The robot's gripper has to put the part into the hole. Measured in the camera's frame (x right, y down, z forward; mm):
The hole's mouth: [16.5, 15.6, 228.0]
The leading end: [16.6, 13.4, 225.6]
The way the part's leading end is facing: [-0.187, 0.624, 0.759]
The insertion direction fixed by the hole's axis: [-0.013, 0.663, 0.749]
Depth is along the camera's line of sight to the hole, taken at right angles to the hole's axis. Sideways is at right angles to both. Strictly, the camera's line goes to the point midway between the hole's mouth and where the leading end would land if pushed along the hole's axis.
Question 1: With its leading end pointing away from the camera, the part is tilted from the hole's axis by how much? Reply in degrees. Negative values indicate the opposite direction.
1
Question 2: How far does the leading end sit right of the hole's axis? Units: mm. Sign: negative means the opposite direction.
0.0
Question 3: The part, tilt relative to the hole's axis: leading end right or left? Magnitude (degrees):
Left, 10 deg
